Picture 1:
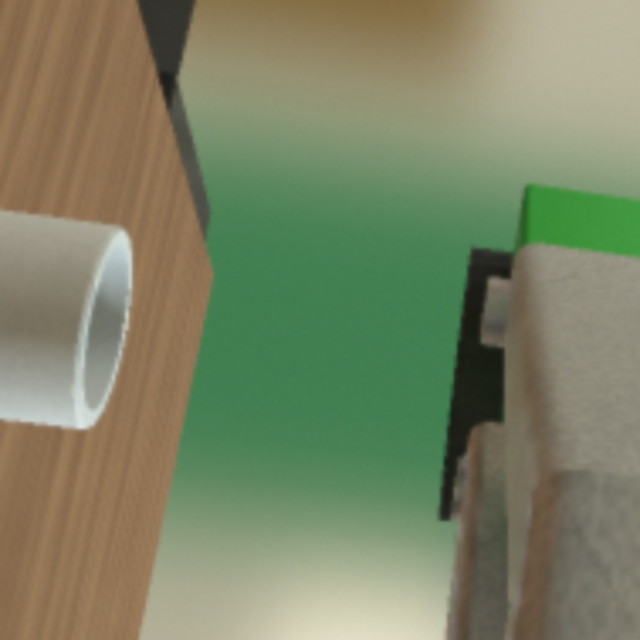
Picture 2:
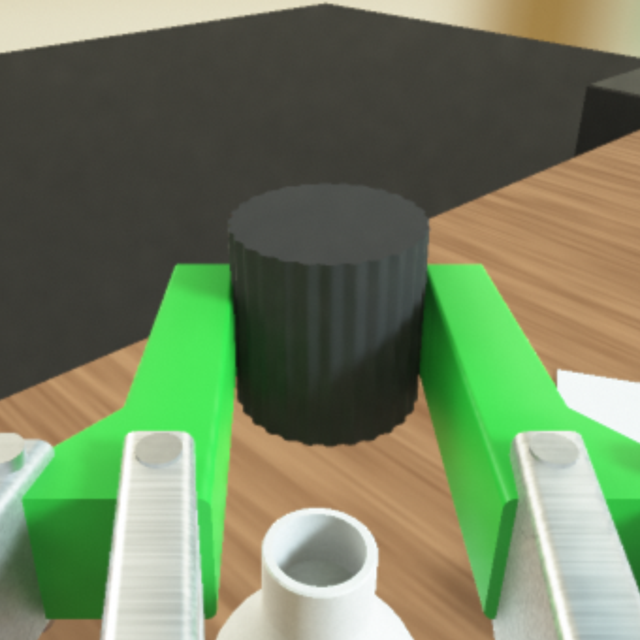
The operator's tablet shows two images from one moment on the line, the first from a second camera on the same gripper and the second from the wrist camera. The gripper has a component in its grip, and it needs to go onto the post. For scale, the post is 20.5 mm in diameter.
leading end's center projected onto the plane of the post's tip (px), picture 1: (103, 336)
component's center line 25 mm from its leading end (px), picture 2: (327, 241)
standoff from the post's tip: 35.6 mm
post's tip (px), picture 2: (319, 548)
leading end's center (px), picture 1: (455, 381)
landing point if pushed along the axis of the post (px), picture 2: (320, 554)

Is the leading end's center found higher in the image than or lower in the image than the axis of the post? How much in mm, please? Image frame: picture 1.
lower, 1.0 mm

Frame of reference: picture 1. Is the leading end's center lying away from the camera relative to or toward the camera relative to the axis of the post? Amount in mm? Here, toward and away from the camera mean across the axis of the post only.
toward, 1.1 mm

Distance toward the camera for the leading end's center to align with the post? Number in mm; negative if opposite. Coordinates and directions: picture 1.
-1.1
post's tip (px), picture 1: (107, 327)
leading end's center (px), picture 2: (326, 388)
